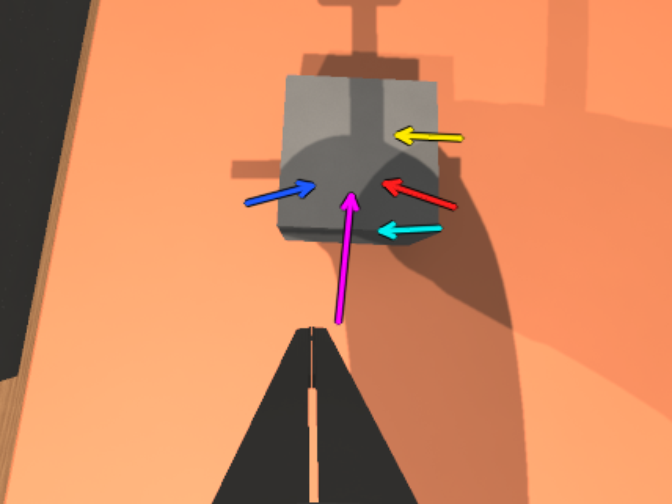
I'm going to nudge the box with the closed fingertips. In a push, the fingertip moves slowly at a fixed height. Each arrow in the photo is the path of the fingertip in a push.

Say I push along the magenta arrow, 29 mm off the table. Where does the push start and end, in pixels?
From [338, 322] to [351, 195]

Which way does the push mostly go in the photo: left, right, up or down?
up

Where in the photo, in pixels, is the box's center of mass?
[353, 169]

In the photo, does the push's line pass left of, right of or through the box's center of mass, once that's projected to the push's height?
Through it

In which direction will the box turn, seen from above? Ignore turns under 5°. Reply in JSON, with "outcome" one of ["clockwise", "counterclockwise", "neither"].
{"outcome": "neither"}
